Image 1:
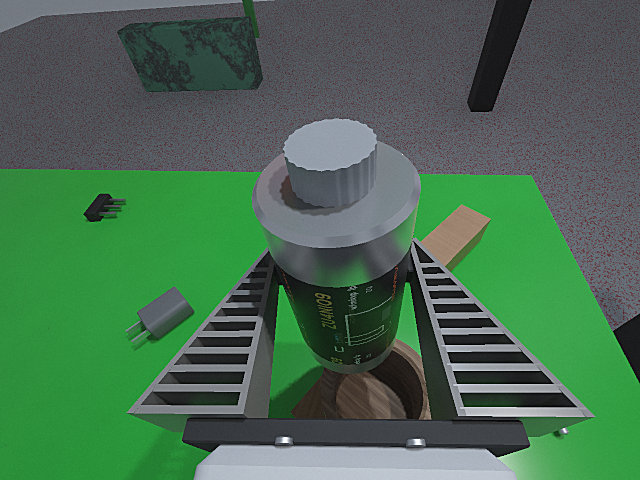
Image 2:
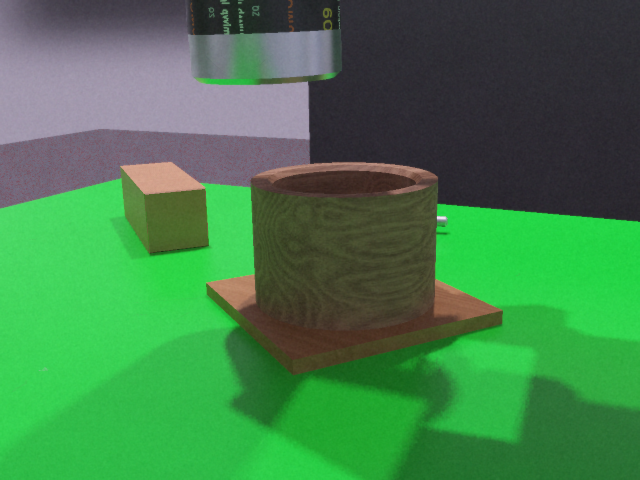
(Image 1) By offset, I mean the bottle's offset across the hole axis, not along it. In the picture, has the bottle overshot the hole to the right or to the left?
It has overshot to the left.
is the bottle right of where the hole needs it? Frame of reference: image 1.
no
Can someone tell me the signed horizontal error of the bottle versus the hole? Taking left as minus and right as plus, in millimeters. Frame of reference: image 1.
-18.9 mm
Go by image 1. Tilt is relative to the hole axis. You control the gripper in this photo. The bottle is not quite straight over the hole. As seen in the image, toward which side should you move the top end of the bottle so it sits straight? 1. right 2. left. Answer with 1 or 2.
1
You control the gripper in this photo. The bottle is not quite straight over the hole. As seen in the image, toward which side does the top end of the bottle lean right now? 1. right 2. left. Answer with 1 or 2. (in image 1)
2
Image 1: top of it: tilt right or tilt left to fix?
right
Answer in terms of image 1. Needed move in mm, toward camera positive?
19.0 mm
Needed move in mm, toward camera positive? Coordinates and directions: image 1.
19.0 mm
